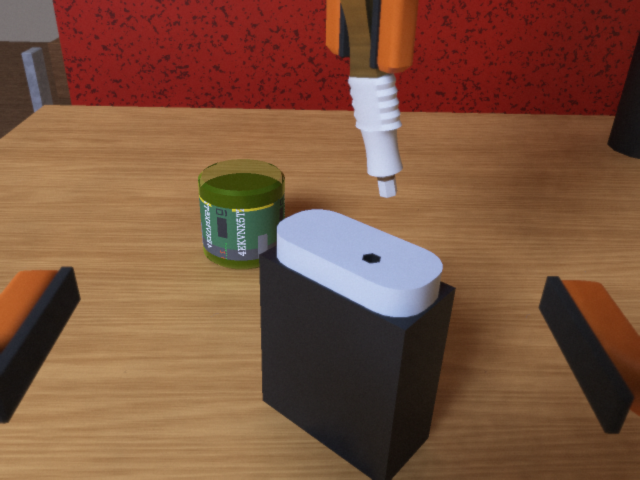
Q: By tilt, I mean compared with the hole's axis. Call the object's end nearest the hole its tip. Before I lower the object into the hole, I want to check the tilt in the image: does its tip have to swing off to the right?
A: No
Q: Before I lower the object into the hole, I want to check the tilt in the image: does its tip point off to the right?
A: Yes
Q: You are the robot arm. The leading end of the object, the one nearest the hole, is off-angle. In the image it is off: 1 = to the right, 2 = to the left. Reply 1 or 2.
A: 1
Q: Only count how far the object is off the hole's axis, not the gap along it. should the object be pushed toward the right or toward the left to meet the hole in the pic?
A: toward the left
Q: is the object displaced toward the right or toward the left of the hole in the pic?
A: toward the right
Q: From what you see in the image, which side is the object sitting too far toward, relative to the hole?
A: The right
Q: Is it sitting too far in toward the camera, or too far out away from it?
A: Too far out away from it
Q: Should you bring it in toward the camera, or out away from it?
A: In toward the camera
